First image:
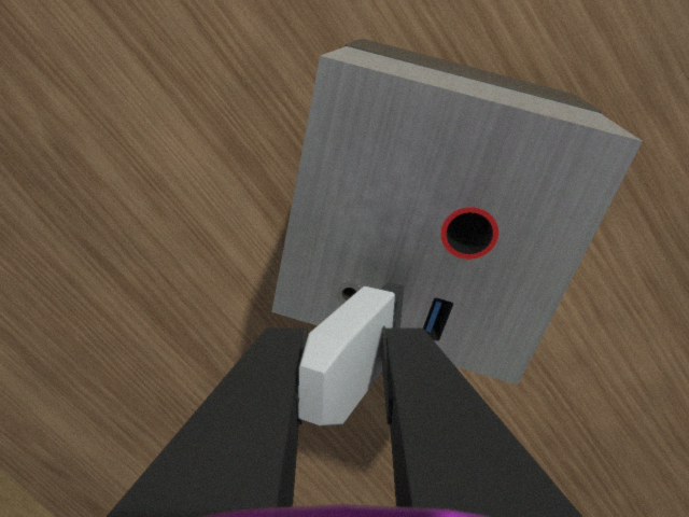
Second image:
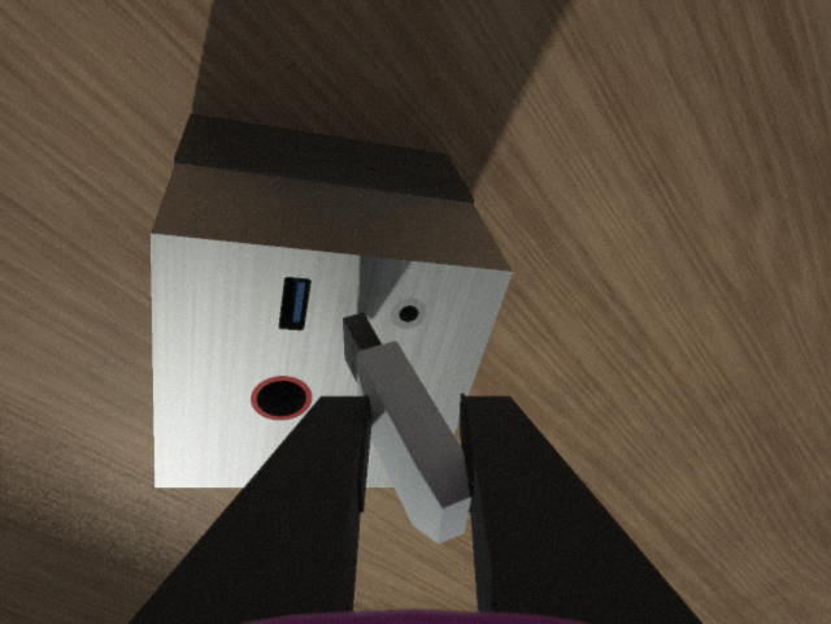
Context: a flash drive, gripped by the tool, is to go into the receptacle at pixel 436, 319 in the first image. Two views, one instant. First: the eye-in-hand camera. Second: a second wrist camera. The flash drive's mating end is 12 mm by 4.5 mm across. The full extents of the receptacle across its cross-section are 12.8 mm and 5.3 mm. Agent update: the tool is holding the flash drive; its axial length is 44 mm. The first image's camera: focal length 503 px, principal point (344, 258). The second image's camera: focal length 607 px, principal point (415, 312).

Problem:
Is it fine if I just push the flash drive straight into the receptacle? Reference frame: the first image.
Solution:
Not yet. Tilt the flash drive's rear end 15 deg right and 7 deg away from the camera, pivoting on its tip. Roll it 12 deg clockwise, as seen from its rear end. Move the flash drive 11.2 mm right and 5.7 mm away from the camera. Then slide it straight in.
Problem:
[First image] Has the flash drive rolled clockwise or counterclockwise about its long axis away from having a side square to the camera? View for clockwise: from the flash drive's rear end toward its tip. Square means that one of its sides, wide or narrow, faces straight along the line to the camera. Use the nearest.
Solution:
counterclockwise
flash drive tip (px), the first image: (394, 305)
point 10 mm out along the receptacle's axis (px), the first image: (436, 341)
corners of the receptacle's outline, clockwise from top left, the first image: (434, 296), (454, 302), (439, 341), (419, 336)
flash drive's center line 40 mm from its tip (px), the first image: (321, 385)
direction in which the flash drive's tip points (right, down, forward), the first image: [0.42, -0.29, 0.86]
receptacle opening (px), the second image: (294, 304)
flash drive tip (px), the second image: (353, 335)
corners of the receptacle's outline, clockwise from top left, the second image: (284, 276), (311, 278), (304, 330), (278, 329)
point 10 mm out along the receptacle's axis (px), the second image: (295, 335)
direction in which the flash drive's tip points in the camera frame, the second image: [-0.42, -0.63, 0.66]
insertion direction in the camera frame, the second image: [-0.18, -0.58, 0.80]
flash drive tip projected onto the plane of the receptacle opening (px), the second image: (351, 322)
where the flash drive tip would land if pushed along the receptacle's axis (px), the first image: (395, 296)
